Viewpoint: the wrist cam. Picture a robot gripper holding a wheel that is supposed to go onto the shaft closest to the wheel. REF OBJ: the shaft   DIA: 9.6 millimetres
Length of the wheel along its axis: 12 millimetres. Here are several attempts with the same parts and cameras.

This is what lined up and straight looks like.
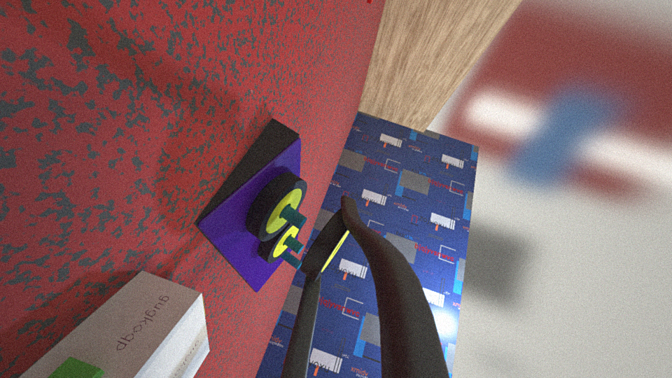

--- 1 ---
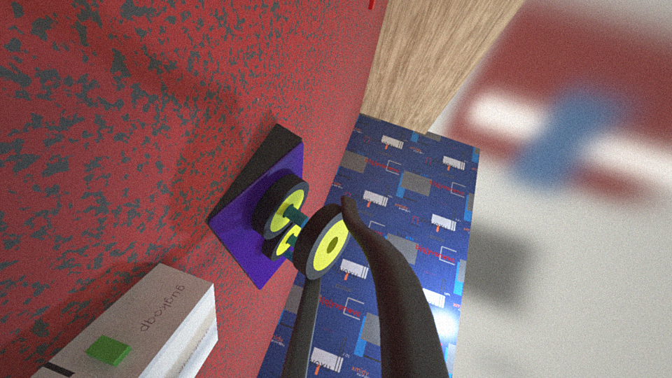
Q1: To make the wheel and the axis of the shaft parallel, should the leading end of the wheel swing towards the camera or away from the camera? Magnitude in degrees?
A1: 16° towards

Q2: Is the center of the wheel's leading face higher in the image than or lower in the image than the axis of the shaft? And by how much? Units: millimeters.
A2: 2.1 mm lower

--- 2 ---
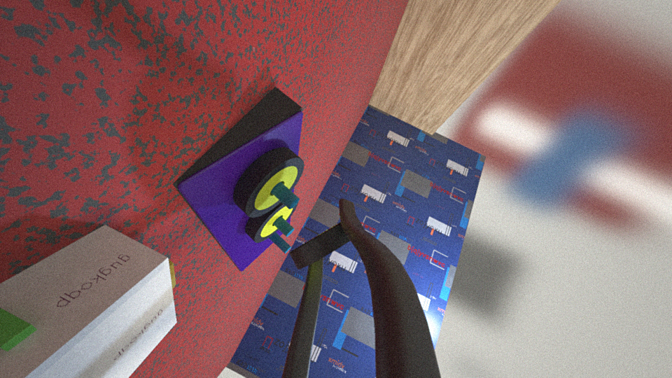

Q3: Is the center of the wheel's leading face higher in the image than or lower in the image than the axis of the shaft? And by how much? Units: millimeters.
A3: 1.4 mm lower

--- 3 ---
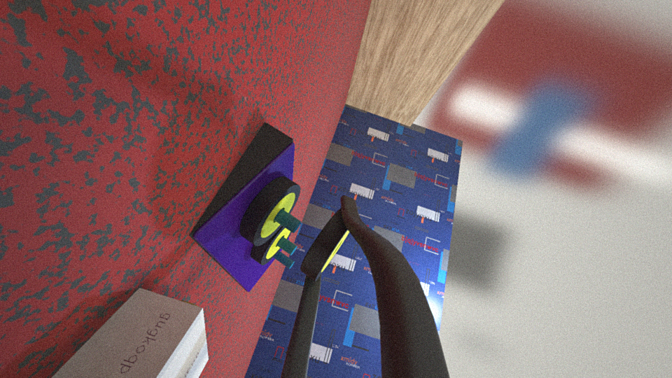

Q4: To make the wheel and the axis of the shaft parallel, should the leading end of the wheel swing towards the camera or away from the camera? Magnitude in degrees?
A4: 4° towards

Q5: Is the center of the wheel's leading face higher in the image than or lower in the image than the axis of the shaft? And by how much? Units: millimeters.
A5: 3.9 mm higher

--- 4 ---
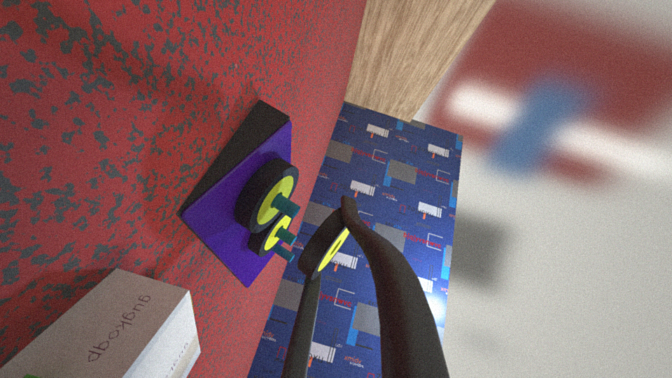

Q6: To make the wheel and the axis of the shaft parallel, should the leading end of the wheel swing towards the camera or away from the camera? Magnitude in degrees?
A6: 7° towards

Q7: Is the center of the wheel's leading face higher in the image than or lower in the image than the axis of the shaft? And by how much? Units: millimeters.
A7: 4.2 mm lower

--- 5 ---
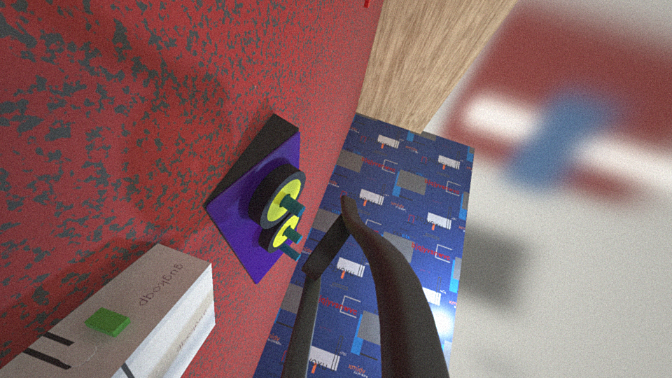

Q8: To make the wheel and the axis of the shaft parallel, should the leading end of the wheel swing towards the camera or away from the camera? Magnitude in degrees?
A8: 5° away

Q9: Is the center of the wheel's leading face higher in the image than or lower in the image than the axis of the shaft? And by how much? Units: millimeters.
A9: 5.6 mm lower

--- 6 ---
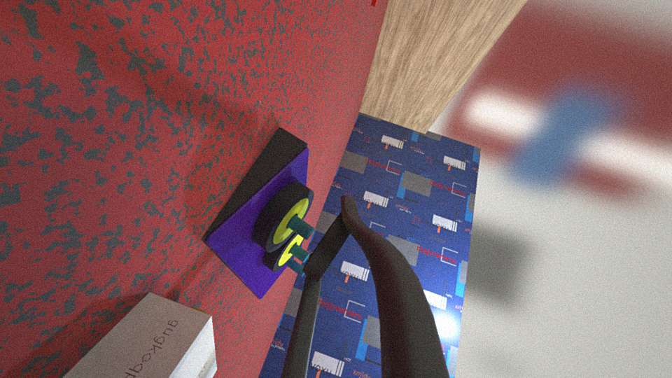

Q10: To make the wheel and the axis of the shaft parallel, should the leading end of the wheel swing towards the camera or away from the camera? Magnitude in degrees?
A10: 4° away

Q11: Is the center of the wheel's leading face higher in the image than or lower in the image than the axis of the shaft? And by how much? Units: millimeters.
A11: 3.0 mm higher

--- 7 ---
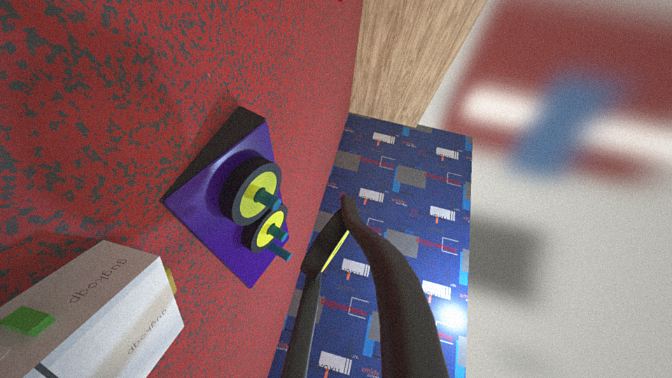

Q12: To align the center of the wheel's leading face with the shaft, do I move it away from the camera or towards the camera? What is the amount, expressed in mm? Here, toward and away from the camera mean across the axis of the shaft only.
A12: 2.0 mm towards

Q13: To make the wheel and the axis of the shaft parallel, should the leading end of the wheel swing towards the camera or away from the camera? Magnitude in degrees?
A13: 3° away

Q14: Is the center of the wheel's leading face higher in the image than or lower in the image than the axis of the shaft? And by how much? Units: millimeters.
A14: 3.3 mm lower
